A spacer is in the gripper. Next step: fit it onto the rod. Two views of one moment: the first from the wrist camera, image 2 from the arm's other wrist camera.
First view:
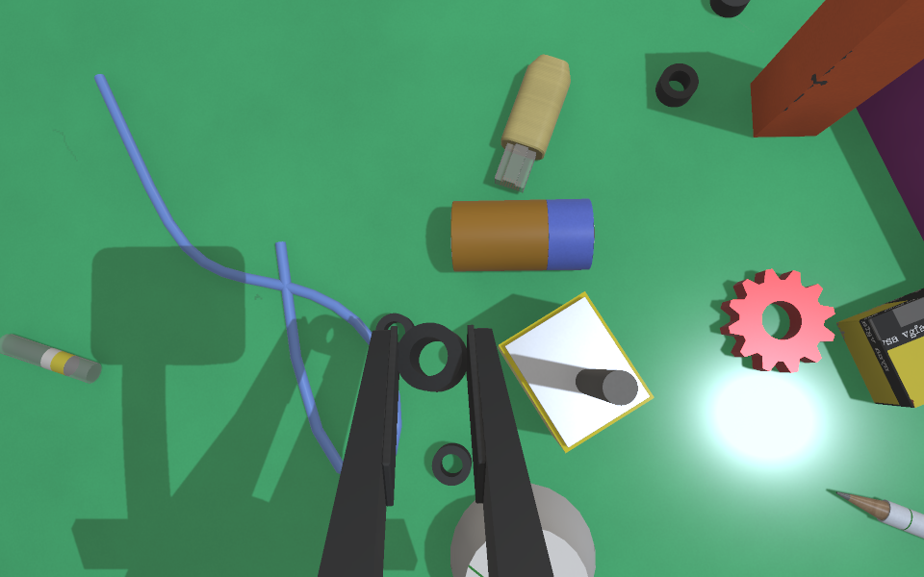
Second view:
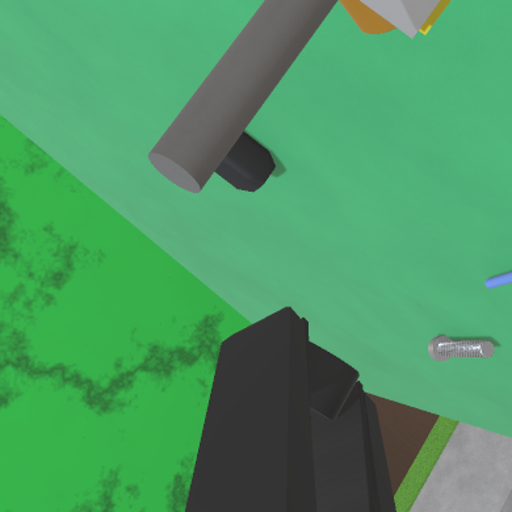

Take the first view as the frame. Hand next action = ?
Tilt the spacer's back end 7° to the right and 4° toward the bottom of the picture, pivoting on its leading end. Shift the spacer 40 mm to the right and 6 mm toward the bottom of the picture. Then slide it straight on.
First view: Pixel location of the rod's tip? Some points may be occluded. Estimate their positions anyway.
[620, 387]
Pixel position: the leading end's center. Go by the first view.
[437, 359]
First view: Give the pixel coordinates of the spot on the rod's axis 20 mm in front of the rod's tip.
[640, 391]
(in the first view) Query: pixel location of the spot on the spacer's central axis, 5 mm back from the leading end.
[432, 357]
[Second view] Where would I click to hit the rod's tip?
[174, 173]
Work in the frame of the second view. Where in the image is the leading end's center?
[321, 351]
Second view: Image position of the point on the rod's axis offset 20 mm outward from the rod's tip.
[77, 303]
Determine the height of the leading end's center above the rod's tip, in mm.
3 mm
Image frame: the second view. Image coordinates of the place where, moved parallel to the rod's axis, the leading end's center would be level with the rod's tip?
[329, 337]
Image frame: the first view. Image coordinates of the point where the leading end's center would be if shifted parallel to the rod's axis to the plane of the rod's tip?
[438, 359]
